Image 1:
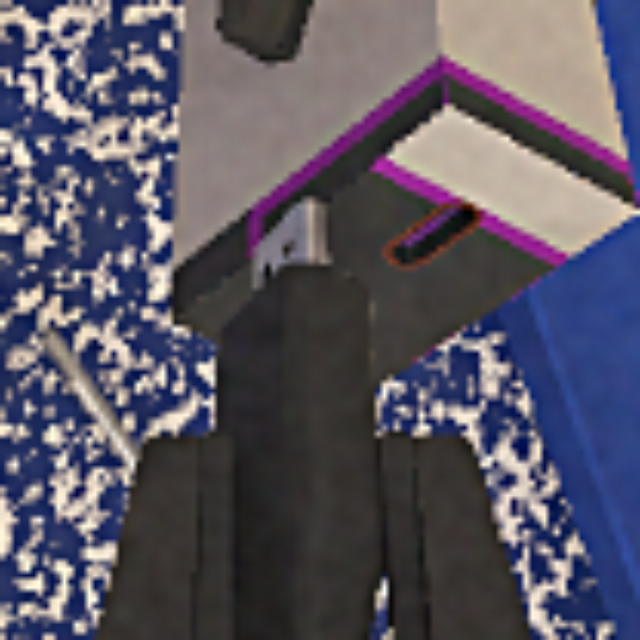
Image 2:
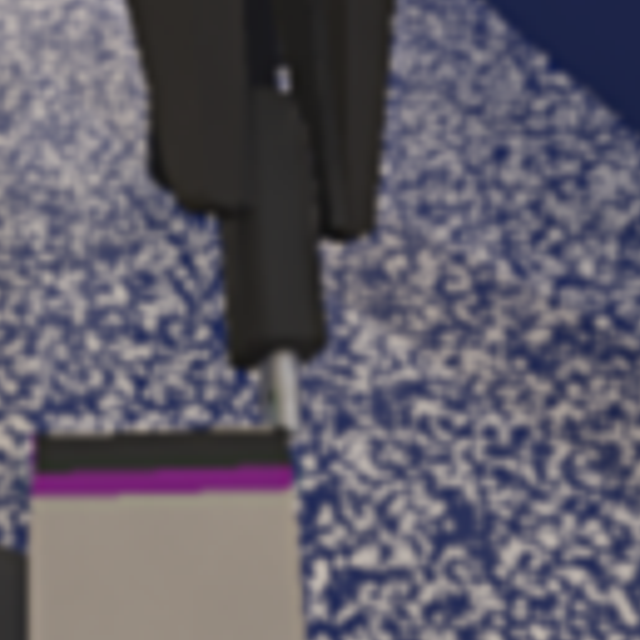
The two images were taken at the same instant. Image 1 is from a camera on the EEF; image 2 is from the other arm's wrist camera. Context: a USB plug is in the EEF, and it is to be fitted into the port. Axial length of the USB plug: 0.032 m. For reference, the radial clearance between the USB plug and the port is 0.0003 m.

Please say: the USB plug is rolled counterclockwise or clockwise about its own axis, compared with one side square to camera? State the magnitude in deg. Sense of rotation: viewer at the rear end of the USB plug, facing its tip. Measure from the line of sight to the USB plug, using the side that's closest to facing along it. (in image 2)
counterclockwise, 14°
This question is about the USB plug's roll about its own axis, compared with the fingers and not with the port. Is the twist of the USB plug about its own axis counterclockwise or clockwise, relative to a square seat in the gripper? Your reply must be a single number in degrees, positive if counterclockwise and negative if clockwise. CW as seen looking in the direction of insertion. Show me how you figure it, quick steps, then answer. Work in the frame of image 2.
Across its tip, its midline runs from [269, 440] to [296, 440]
Square in the fingers, that would run from [272, 439] to [293, 441]
So it's rolled about 31° clockwise
Answer: -31
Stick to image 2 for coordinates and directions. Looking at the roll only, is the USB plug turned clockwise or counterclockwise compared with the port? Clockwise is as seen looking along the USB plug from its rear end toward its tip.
counterclockwise
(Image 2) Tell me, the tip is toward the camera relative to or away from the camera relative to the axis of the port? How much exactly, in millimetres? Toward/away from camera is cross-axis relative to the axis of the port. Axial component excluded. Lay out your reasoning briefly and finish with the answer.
Image 2: tip at [283, 440], port at [169, 448]
Image 1: tip at [290, 227], port at [433, 234]
Let g be the gap along the axis, d the offset away from image 2's camera, and s the offset to the right in image 2
s ≈ 9.9 mm
In image 2 it looks 0.4 mm out along the axis: 0.99 g - 0.12 d + 0.01 s = 0.4
In image 1 it looks -10.9 mm across the axis (right is positive): -0.74 d - 0.67 s = -10.9
Solving: g = 1.0 mm, d = 5.8 mm
Answer: away, 5.8 mm
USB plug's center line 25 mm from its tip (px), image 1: [297, 567]
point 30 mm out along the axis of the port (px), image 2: [155, 114]
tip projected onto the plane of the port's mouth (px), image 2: [284, 452]
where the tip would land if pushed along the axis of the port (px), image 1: [290, 216]
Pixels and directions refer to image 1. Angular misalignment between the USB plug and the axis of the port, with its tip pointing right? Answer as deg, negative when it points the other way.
0
